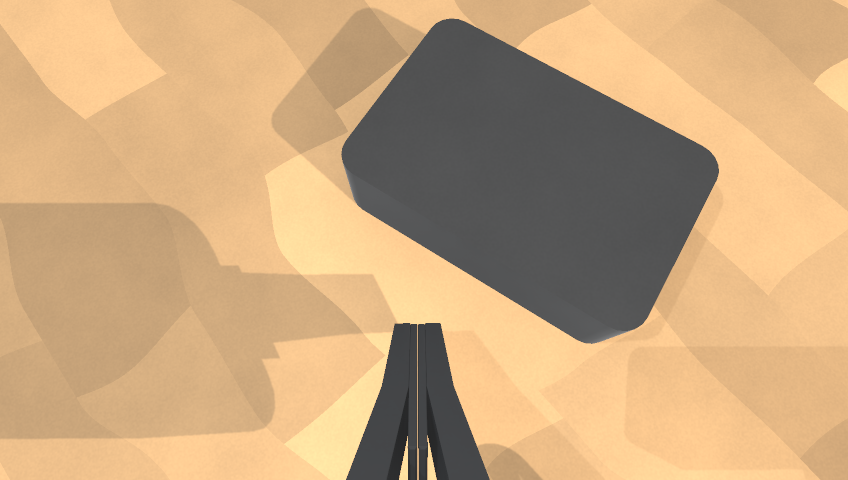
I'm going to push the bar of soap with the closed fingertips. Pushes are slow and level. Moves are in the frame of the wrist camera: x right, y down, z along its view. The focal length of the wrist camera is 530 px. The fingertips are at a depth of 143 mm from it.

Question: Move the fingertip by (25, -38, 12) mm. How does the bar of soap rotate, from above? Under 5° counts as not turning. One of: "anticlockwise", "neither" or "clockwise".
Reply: neither

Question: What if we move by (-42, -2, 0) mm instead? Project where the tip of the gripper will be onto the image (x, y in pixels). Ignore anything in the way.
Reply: (263, 334)

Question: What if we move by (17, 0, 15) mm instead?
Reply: (475, 333)
